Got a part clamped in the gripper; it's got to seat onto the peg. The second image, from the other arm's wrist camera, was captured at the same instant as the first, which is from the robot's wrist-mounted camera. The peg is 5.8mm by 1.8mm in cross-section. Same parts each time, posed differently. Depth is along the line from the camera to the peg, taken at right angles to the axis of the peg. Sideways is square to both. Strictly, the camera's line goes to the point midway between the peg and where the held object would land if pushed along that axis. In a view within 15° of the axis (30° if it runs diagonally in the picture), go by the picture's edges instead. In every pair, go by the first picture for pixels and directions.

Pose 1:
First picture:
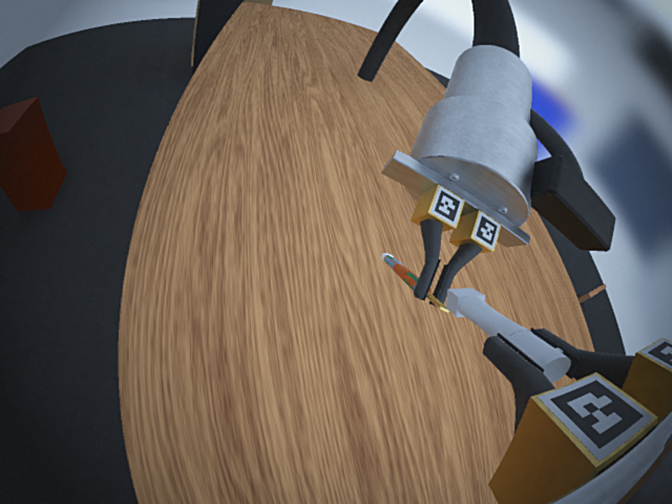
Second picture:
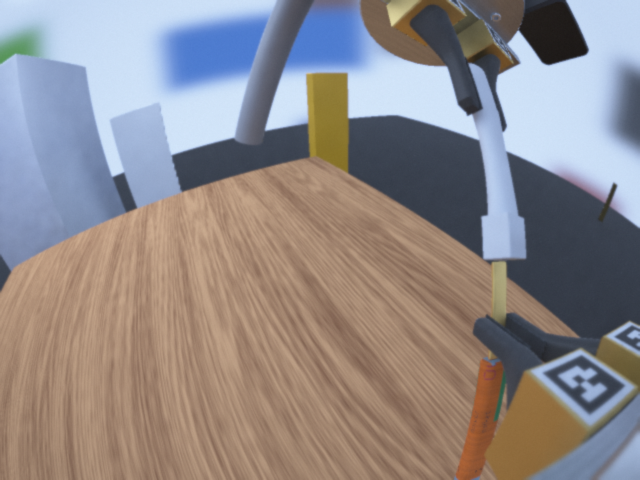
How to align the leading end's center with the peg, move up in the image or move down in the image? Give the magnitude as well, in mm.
8.3 mm down

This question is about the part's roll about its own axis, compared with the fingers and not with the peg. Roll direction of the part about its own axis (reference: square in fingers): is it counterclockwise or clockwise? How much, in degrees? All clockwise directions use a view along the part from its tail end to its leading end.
0°

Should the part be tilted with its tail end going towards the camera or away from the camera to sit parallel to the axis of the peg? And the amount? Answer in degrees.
2° away

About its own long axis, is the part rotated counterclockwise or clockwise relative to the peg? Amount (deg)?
26° counterclockwise

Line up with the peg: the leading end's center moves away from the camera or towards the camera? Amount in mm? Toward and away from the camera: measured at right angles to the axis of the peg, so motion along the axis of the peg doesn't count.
1.9 mm towards
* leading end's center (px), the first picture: [459, 297]
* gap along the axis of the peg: 0.4 mm

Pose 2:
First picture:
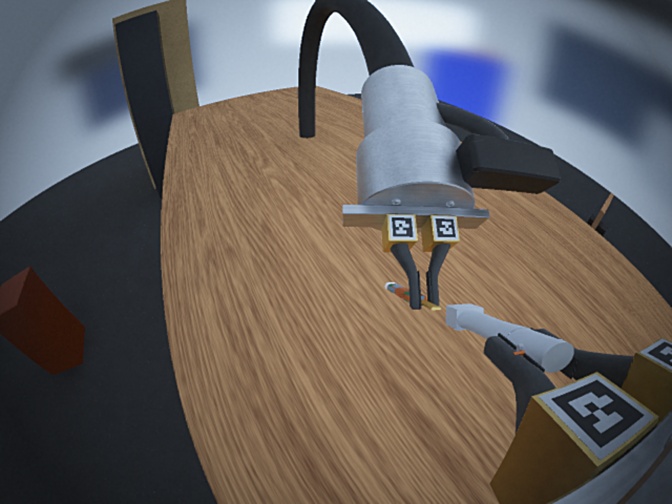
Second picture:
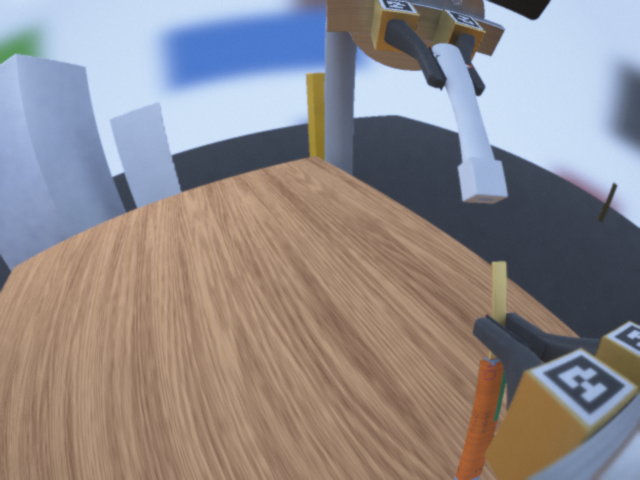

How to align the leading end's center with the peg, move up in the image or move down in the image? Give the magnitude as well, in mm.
2.4 mm down

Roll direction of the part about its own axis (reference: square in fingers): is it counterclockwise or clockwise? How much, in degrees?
0°

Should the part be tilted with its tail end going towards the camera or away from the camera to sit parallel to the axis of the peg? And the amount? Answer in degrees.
0°

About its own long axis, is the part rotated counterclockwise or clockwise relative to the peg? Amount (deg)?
0°

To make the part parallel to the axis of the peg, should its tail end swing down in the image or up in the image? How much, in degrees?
0°

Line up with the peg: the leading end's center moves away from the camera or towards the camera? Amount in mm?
3.1 mm towards
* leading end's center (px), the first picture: [458, 313]
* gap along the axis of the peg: 19.2 mm

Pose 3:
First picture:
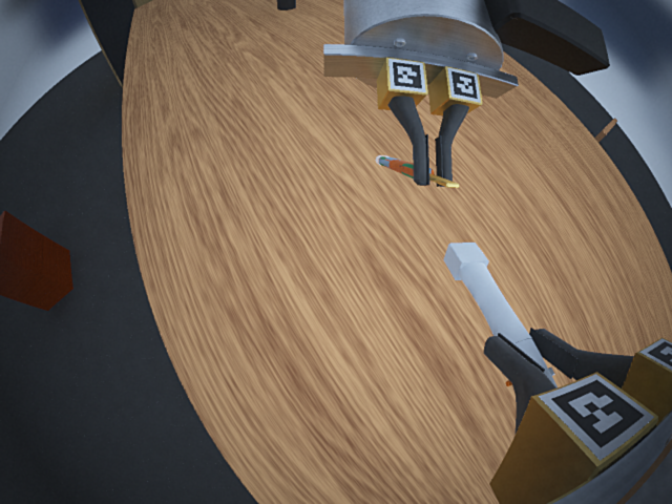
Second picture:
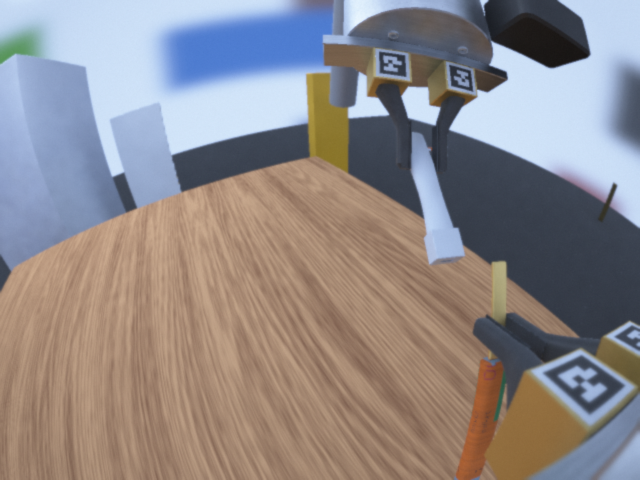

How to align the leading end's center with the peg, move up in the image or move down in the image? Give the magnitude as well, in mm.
20.2 mm up

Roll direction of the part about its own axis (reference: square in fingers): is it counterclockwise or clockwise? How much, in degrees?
2° clockwise

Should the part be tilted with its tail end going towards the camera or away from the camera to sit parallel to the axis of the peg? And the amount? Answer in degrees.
10° towards

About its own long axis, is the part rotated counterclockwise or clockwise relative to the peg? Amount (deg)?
0°

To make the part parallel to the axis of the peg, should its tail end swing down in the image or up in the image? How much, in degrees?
12° up

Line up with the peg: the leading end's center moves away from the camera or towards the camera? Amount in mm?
17.2 mm towards
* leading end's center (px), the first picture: [459, 251]
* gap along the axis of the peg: 1.6 mm

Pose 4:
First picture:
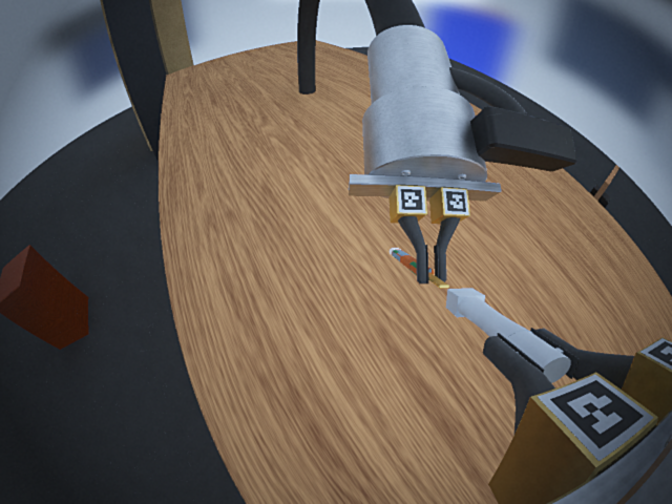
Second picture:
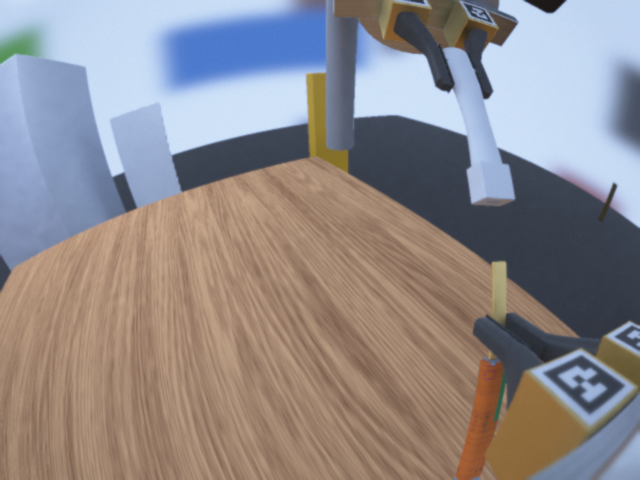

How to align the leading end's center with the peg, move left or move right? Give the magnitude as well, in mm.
0.0 mm

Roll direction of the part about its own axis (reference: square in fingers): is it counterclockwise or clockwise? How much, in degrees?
0°

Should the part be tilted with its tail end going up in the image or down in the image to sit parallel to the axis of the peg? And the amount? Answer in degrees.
0°

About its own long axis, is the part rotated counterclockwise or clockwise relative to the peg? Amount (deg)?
0°

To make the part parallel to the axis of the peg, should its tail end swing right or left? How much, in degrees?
0°

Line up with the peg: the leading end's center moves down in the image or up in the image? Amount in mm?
0.0 mm
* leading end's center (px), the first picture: [459, 297]
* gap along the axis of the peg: 18.7 mm

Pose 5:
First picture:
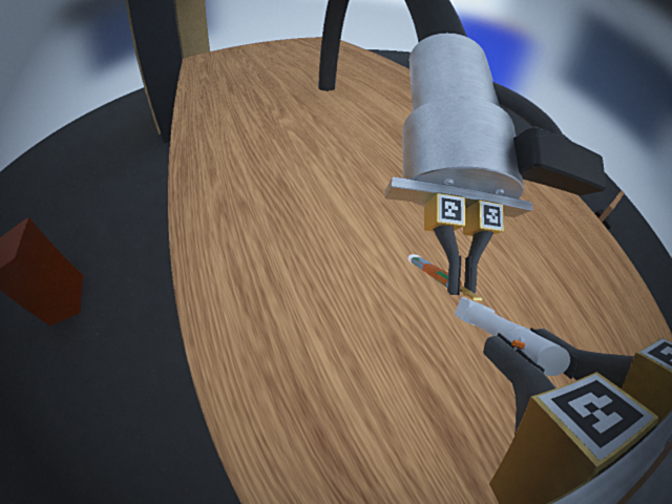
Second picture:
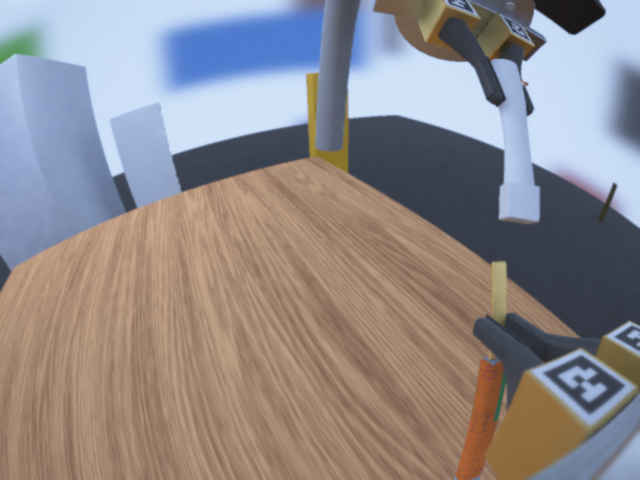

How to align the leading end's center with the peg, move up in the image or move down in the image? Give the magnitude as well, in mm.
6.5 mm up

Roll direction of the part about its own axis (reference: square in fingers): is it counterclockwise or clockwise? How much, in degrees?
22° clockwise

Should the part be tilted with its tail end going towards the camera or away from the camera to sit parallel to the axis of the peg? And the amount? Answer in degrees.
9° away

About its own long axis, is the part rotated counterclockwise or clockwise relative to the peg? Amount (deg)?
16° clockwise

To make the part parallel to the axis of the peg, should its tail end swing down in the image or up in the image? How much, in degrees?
3° down

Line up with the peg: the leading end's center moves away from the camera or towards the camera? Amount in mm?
9.9 mm away
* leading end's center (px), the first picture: [469, 309]
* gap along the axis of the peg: 13.2 mm
